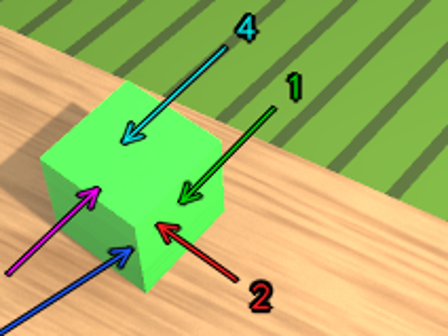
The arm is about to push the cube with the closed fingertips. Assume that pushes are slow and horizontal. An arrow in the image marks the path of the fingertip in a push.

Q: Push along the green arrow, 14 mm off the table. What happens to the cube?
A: It slides, and turns clockwise by about 35° (seen from above).
